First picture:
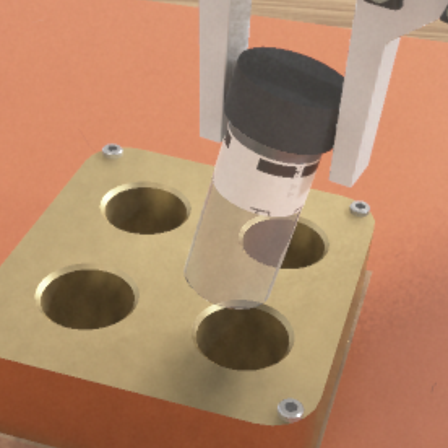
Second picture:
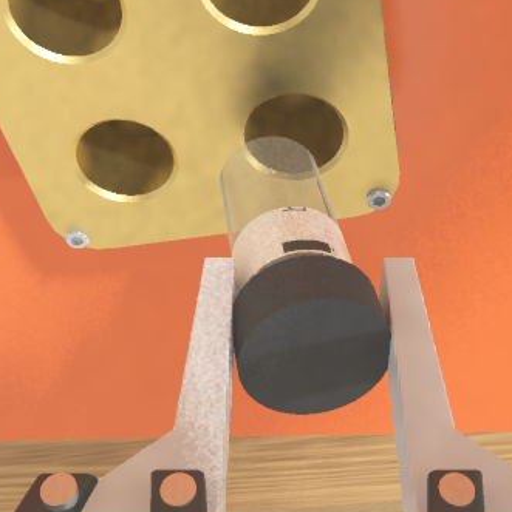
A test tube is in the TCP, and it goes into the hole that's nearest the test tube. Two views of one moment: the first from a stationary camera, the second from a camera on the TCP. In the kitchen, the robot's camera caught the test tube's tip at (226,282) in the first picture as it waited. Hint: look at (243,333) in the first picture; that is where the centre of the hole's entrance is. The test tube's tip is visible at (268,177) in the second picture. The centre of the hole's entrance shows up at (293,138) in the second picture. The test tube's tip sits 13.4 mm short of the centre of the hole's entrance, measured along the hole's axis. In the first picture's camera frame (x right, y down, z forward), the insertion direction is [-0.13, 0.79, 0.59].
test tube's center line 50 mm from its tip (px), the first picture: (291,92)
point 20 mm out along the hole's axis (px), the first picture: (250,268)
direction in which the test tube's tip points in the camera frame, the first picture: [-0.32, 0.80, 0.52]
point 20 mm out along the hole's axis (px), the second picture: (294,198)
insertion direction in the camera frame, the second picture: [0.00, -0.66, 0.75]
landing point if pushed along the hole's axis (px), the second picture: (269,138)
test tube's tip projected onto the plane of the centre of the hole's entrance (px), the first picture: (222,325)
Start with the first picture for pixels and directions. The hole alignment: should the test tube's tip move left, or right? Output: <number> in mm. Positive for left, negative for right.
-5.0
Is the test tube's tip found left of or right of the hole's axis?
left
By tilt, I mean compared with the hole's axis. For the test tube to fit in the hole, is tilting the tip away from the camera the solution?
Yes
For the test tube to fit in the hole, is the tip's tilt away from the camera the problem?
No
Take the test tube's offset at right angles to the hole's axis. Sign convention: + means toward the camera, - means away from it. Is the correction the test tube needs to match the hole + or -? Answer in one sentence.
The correction is +.
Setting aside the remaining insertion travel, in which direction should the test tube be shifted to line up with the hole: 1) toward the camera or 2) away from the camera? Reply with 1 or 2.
1
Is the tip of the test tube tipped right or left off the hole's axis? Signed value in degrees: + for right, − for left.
-11
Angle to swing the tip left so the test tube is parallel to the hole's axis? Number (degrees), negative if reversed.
-11
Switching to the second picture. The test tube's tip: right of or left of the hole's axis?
left
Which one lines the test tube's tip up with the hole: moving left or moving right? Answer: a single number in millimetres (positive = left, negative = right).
-5.4
